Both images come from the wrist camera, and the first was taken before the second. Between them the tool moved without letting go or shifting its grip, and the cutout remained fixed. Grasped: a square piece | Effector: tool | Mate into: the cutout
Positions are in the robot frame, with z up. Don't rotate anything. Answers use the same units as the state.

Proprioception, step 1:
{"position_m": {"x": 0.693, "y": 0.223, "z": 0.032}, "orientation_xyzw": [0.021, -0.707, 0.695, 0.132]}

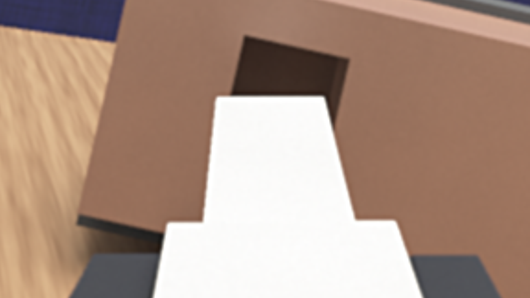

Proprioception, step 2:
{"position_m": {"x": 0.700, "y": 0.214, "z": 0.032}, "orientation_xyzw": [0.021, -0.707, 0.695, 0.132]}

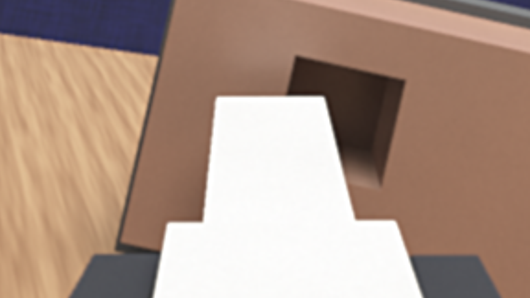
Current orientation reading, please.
[0.021, -0.707, 0.695, 0.132]
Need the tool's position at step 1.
{"x": 0.693, "y": 0.223, "z": 0.032}
